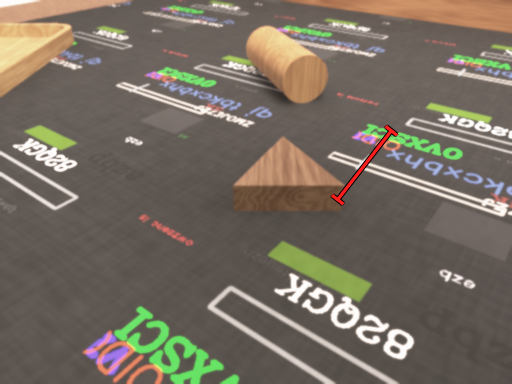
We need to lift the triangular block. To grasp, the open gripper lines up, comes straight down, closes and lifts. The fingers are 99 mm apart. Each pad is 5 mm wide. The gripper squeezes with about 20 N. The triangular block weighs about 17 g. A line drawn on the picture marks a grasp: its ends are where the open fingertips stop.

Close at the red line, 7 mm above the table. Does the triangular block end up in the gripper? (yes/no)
no

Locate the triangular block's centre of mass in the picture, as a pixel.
[285, 179]
